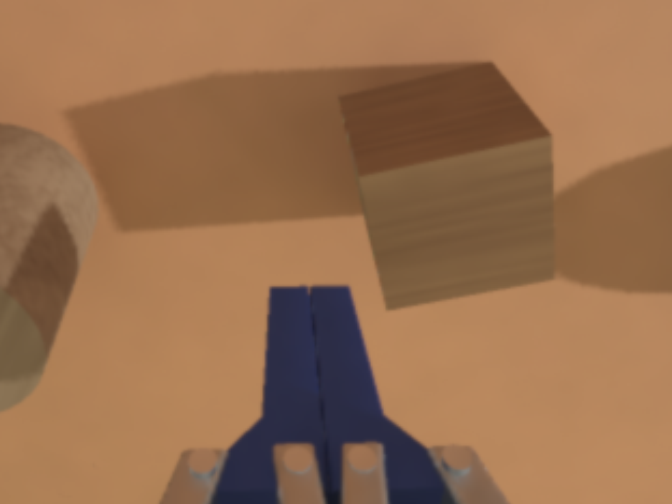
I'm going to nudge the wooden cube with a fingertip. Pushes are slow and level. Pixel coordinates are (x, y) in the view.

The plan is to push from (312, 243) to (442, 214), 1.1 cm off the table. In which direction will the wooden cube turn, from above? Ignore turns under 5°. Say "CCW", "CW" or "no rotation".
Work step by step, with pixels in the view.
In the view, it goes mostly right.
The center of mass is at (440, 182). Projected to the push's height, it's at (430, 161).
The push's line passes below the center of mass.
Pushing right, below the center of mass, turns it counterclockwise.
Answer: CCW
